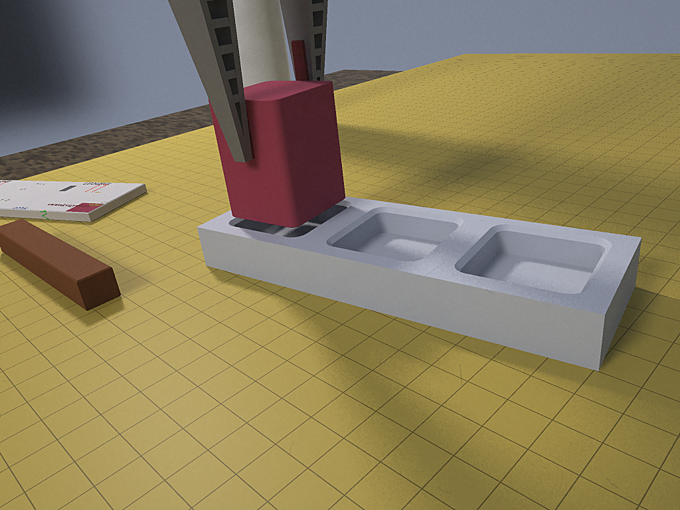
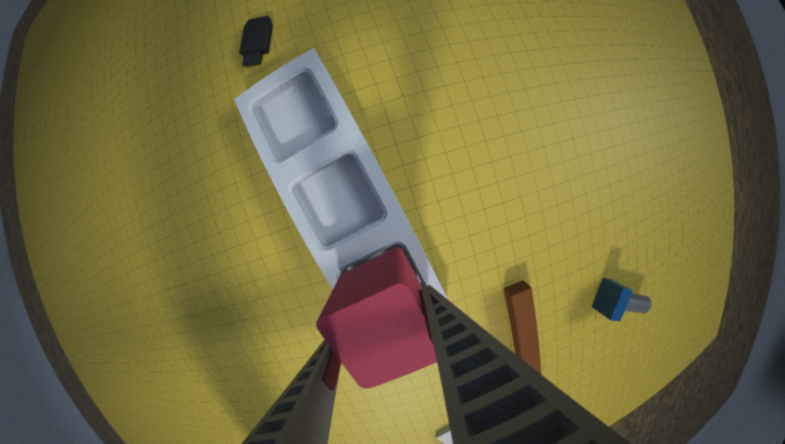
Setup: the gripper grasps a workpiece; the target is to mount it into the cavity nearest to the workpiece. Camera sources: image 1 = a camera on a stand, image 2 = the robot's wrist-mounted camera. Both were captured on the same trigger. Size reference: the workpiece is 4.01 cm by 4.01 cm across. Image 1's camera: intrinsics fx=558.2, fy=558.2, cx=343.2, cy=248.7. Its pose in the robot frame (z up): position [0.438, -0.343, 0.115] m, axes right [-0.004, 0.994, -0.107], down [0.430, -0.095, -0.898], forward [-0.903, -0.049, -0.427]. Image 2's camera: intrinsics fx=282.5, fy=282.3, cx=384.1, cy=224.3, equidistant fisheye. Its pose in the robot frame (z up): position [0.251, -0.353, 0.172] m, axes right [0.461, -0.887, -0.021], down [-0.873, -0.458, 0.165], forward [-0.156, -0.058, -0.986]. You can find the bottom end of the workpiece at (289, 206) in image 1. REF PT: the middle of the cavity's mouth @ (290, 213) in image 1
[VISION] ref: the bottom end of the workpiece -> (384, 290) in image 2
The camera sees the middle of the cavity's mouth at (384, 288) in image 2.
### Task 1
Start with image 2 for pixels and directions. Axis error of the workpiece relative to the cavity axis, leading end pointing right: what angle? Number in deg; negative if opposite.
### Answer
0
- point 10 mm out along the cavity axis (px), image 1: (287, 193)
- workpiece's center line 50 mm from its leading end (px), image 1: (272, 98)
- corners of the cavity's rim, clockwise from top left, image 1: (229, 223), (285, 193), (350, 203), (296, 236)
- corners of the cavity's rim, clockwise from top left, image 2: (336, 273), (399, 242), (431, 301), (370, 329)
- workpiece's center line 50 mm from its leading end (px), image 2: (381, 337)
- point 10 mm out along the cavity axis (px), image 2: (384, 295)
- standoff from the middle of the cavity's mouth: 3.3 mm
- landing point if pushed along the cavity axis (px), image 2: (384, 288)
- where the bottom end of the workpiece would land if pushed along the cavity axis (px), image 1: (290, 213)
